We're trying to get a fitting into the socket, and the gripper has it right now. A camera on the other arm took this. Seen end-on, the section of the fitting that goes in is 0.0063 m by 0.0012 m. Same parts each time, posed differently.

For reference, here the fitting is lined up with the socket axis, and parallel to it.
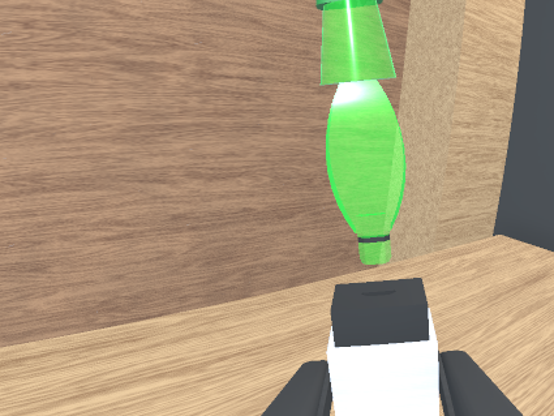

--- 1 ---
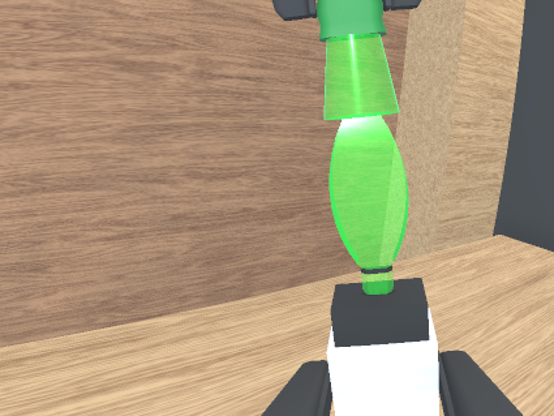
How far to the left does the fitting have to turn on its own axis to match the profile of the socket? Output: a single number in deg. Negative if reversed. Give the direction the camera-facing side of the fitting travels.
0
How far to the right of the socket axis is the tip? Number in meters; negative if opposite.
0.0000
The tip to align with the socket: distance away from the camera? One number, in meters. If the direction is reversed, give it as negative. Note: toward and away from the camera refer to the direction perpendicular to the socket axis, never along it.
0.0003
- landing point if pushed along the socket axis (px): (378, 294)

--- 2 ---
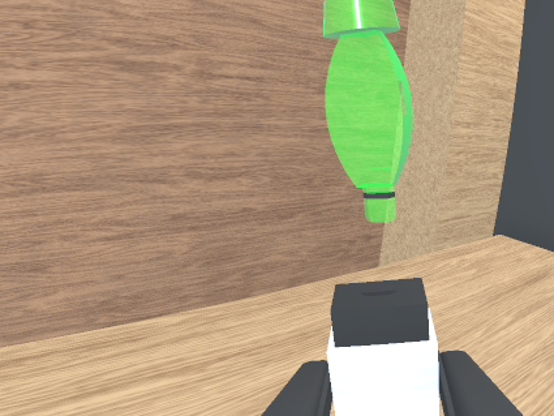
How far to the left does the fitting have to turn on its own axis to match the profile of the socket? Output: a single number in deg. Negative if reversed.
-18
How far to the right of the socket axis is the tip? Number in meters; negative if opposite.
0.0015
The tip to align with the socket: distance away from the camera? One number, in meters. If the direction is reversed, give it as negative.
0.0010
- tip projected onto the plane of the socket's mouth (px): (386, 294)

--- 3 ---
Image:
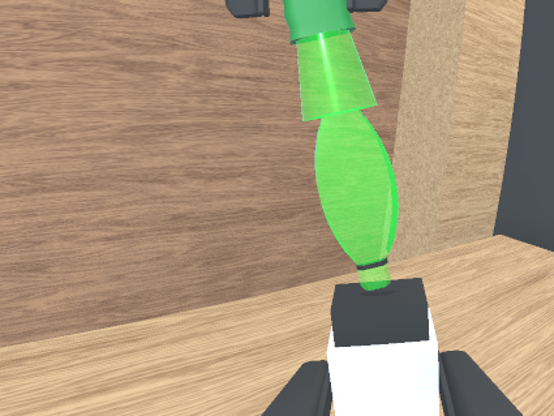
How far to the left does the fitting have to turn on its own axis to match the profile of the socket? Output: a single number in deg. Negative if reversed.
9
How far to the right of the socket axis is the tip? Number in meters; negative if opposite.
-0.0002
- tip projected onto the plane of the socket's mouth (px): (377, 293)

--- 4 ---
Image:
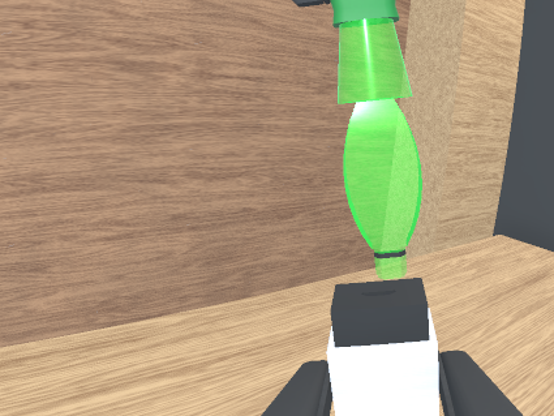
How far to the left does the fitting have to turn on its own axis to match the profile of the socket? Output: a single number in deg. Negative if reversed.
0
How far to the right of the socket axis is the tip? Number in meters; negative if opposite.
0.0029
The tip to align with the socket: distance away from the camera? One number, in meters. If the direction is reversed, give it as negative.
-0.0009
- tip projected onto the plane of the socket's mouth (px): (393, 290)

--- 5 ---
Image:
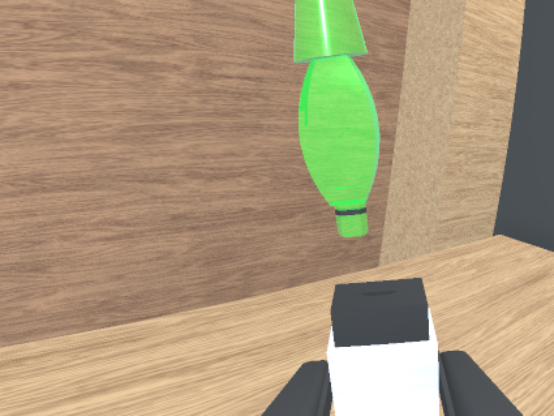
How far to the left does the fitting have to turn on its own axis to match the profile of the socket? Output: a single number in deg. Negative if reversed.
-7
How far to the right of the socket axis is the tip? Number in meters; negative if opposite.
-0.0040
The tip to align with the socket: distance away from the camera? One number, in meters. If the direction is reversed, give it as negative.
-0.0032
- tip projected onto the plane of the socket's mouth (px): (358, 289)

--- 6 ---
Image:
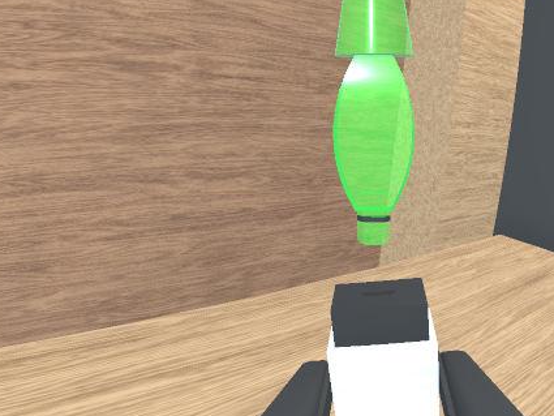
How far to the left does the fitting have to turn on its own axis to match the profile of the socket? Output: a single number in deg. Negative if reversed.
-2
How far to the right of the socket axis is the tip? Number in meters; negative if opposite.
-0.0002
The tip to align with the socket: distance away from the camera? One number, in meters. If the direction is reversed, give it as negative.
0.0014
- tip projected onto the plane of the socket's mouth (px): (378, 296)

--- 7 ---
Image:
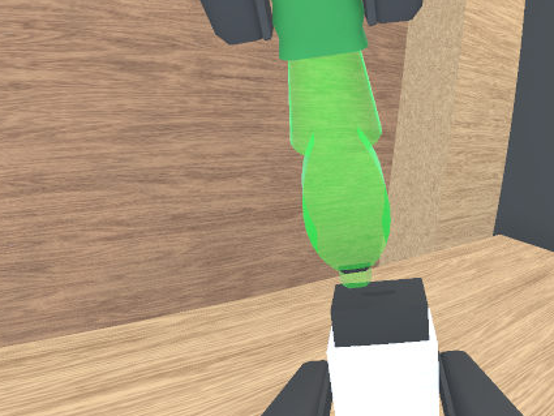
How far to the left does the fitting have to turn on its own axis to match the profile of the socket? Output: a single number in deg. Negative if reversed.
5
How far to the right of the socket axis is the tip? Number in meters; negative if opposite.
-0.0041
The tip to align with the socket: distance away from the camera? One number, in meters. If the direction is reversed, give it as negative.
0.0005
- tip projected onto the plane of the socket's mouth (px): (358, 296)
